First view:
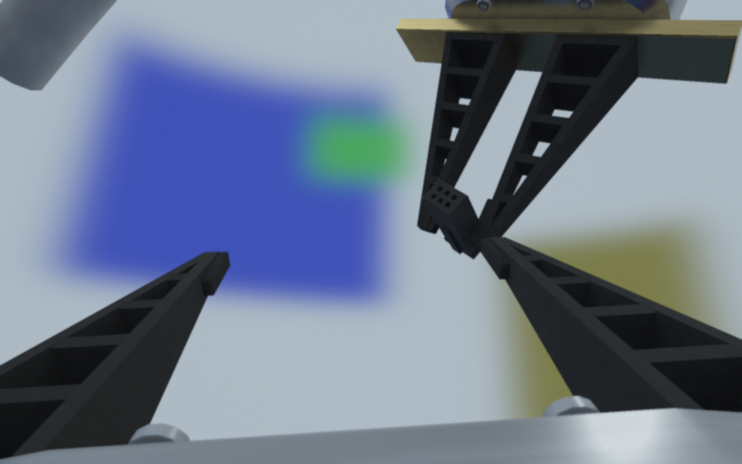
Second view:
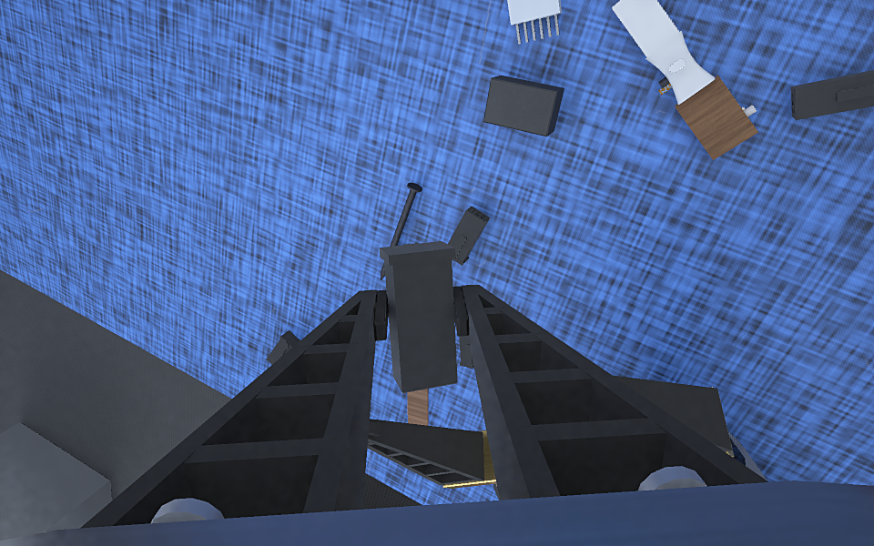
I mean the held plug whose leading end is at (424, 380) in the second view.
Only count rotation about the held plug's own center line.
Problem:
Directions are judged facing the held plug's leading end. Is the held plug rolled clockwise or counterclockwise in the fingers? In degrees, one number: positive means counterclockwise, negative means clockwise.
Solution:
-14
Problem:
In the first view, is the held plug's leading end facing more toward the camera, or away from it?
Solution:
Toward
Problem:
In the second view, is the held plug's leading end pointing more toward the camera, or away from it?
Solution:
Away
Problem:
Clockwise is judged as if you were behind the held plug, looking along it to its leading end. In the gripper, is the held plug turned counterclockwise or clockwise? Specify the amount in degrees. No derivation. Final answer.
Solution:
Counterclockwise, 14°
